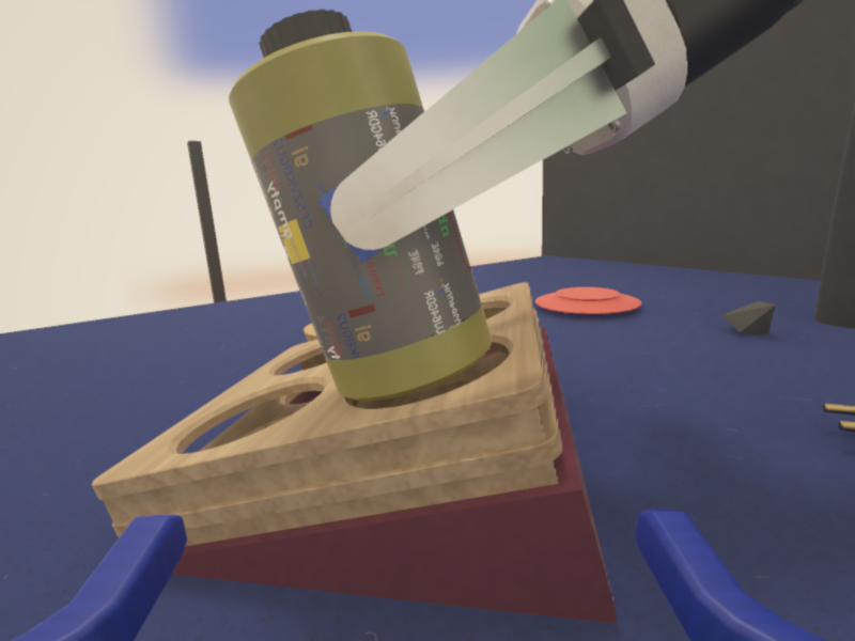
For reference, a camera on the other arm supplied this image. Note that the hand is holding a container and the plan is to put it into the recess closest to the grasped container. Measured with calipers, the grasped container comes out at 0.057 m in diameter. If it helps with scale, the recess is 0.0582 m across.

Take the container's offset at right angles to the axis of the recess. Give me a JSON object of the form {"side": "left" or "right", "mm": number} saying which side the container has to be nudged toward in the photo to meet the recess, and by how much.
{"side": "right", "mm": 4}

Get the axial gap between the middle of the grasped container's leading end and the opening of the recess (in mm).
2

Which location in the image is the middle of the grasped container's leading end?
(415, 365)

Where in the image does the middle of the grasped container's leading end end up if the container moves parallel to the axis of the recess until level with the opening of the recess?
(417, 371)

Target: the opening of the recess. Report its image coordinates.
(428, 367)

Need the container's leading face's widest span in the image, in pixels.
150

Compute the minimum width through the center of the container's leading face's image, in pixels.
43
